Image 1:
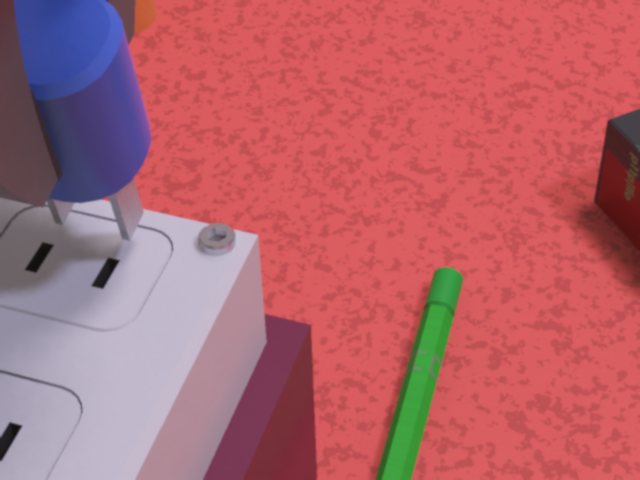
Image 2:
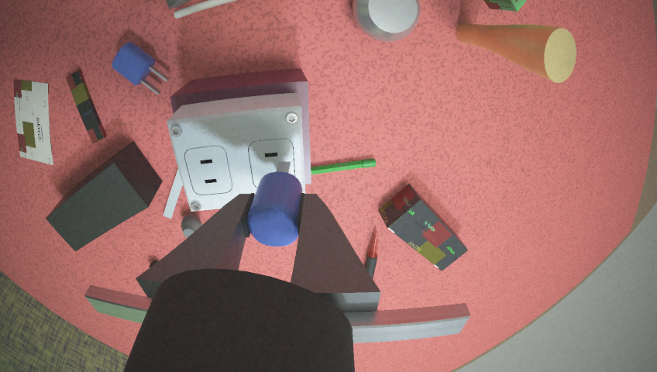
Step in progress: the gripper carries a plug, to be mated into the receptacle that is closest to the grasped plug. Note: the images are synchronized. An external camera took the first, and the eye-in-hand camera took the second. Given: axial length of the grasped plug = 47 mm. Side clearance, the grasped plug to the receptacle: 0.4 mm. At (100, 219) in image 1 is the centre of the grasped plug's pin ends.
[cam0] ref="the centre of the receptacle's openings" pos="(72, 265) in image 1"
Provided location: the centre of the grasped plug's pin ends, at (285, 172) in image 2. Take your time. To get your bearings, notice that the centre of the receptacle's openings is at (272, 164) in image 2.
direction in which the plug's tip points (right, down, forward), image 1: [0.07, 0.56, 0.82]
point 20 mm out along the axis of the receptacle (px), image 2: (272, 183)
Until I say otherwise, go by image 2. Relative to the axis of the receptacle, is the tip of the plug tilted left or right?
right
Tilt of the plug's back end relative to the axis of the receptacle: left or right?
left
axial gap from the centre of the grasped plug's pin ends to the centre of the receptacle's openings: 5 mm
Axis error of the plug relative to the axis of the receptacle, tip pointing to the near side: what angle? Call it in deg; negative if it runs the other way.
1
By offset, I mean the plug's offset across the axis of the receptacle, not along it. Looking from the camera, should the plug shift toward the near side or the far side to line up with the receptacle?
Near side
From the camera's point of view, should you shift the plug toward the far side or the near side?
The near side
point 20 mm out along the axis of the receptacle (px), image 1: (53, 181)
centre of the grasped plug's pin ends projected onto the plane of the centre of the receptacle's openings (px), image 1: (104, 239)
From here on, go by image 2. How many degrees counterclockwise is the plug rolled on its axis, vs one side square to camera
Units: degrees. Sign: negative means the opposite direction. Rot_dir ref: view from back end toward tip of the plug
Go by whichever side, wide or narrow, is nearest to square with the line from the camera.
17
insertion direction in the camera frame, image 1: [0.02, 0.69, 0.72]
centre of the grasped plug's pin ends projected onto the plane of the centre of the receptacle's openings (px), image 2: (285, 168)
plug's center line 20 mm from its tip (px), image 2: (280, 192)
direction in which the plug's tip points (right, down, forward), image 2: [-0.01, -0.55, 0.83]
